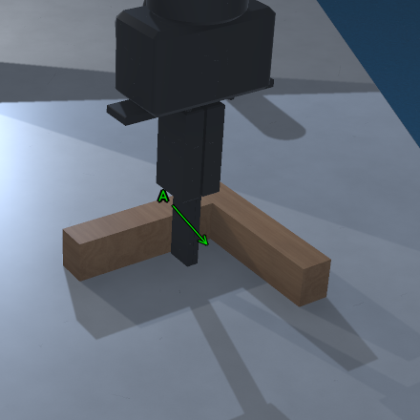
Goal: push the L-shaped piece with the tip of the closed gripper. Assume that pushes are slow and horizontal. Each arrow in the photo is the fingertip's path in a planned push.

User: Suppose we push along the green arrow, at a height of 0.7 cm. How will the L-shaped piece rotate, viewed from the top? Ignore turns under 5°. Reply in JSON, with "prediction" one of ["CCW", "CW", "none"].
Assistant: {"prediction": "CW"}
